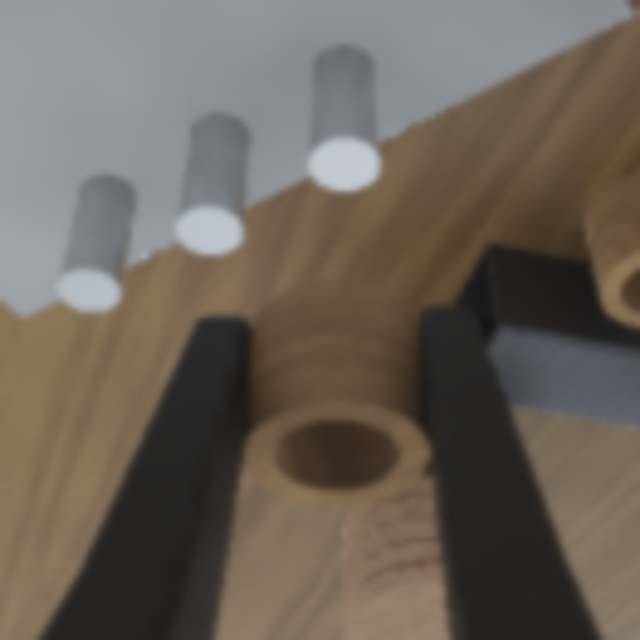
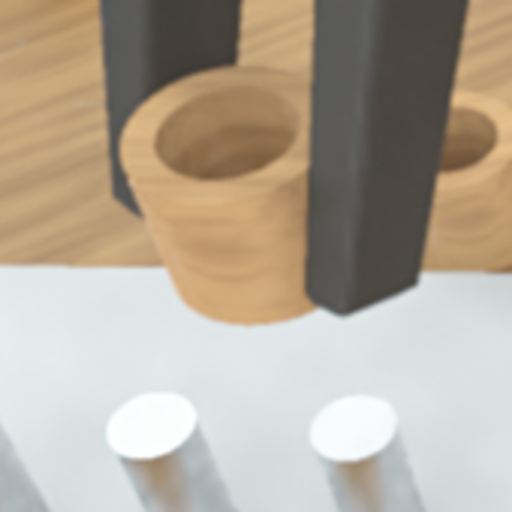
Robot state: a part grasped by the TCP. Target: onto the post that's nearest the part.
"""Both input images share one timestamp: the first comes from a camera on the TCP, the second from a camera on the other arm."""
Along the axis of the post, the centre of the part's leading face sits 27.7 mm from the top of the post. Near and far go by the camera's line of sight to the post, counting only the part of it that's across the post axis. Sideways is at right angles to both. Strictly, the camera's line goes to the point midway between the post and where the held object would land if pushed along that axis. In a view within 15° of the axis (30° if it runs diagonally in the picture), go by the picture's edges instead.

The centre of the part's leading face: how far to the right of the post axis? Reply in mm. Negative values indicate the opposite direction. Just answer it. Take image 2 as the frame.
-2.0
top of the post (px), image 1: (344, 165)
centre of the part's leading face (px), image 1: (335, 334)
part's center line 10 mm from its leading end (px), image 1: (336, 404)
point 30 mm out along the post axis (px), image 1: (346, 340)
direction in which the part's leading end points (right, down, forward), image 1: [-0.01, -0.70, 0.72]
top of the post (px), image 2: (353, 427)
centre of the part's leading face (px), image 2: (272, 257)
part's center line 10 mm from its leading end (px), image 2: (246, 184)
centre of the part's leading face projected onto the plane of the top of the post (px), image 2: (335, 432)
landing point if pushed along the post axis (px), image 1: (335, 174)
